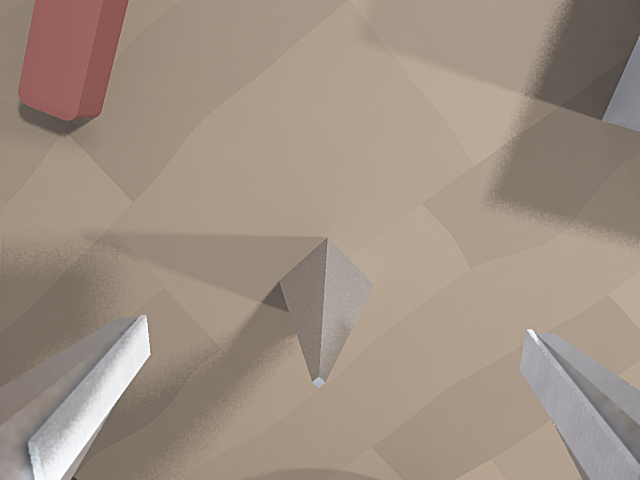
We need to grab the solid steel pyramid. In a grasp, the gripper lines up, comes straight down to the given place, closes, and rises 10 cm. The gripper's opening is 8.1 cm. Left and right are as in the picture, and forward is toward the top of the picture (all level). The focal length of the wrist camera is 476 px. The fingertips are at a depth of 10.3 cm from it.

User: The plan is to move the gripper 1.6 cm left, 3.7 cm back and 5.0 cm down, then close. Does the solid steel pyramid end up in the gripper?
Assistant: No

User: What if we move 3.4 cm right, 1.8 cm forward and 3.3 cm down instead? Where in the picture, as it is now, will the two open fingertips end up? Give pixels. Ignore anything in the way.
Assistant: (312, 217) and (616, 226)

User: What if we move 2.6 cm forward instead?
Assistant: (135, 218) and (539, 230)
